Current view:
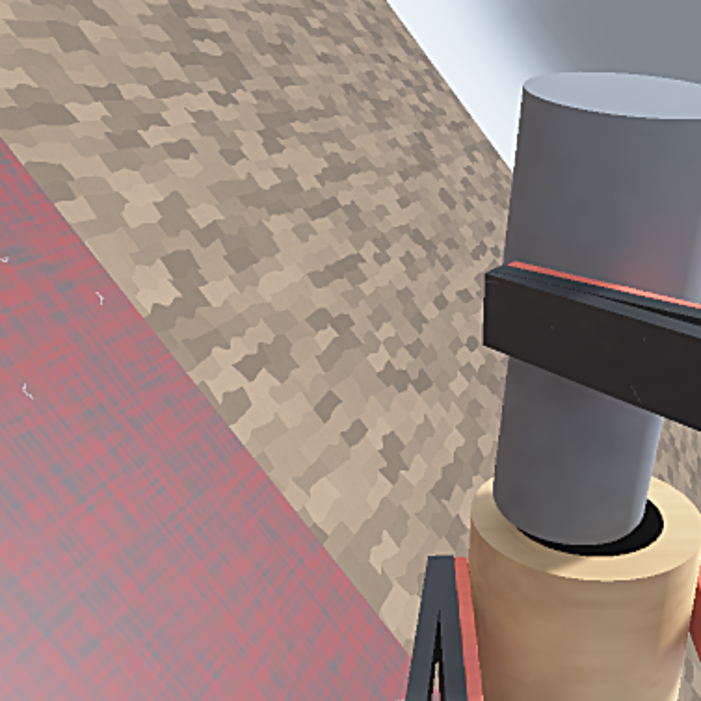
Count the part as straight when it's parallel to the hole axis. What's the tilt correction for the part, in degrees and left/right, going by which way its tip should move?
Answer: 3° right
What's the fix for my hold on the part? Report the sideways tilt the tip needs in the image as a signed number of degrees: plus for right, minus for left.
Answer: 3°
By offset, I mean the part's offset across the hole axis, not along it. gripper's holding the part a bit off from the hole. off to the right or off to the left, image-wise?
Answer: to the left
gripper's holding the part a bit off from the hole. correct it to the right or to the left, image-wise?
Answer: to the right
